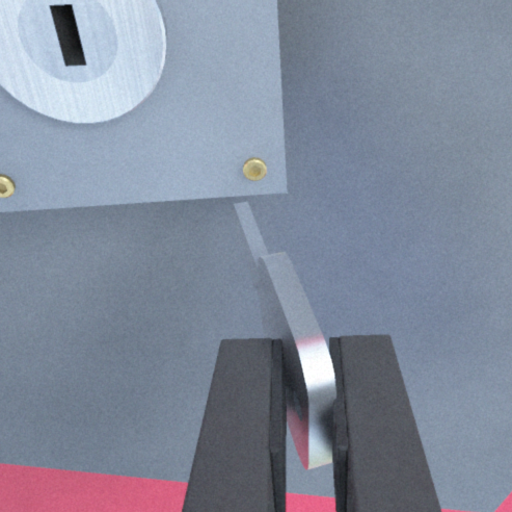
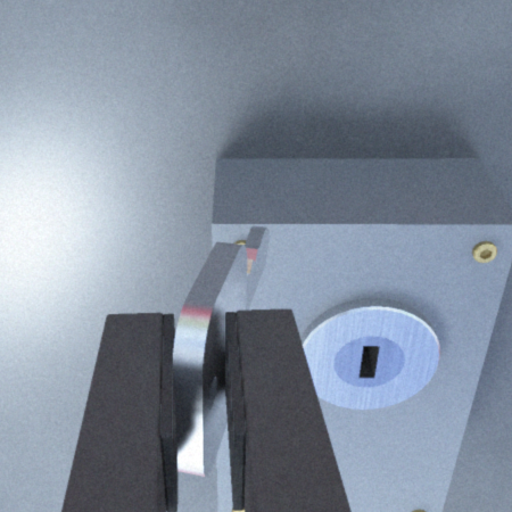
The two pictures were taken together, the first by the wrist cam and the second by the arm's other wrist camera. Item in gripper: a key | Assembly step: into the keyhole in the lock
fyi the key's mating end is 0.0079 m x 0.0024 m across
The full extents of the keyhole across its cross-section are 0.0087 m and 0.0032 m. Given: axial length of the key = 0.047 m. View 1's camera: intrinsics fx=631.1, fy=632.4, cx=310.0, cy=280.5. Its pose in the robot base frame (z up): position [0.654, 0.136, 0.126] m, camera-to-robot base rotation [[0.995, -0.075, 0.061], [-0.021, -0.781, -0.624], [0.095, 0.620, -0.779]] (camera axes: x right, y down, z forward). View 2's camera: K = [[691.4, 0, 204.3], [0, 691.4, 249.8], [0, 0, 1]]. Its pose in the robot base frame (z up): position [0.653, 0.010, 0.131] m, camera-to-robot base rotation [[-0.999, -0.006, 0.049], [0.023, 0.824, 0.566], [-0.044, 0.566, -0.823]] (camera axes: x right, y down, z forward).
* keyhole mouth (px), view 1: (68, 36)
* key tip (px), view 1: (238, 210)
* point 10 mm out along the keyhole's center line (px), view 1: (53, 59)
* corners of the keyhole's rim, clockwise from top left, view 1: (49, 5), (72, 3), (87, 65), (65, 66)
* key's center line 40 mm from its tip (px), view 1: (304, 388)
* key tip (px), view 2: (262, 236)
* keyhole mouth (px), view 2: (369, 362)
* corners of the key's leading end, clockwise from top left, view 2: (255, 229), (269, 230), (268, 243), (255, 241)
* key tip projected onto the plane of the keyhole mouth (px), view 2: (262, 231)
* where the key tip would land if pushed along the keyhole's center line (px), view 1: (238, 206)
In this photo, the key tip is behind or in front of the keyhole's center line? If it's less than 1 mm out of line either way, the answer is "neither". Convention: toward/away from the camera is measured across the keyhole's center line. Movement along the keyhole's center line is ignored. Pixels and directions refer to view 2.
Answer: in front
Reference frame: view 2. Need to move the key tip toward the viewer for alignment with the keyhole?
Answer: no
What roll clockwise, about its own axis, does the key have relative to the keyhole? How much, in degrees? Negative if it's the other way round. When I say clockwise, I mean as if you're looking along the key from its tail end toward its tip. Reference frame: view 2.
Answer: 0
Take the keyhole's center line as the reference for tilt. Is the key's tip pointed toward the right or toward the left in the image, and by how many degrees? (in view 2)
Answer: Toward the right, 11°
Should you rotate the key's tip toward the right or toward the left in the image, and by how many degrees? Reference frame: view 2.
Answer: Toward the left, 11°
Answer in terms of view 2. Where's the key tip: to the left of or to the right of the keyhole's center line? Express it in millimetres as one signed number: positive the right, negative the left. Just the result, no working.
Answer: -16
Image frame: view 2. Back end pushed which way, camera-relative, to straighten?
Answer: Away from the camera.
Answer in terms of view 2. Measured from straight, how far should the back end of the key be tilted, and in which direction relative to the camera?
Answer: 8°, away from the camera
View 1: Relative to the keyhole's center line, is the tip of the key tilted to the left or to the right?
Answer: left
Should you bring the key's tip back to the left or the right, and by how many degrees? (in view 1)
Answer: The right, 13°
